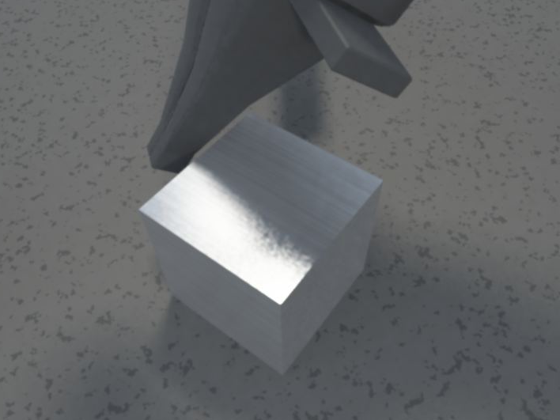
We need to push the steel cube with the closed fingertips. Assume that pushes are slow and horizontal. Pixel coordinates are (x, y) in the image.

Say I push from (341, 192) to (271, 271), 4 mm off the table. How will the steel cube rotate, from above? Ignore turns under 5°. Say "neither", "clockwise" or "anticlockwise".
neither
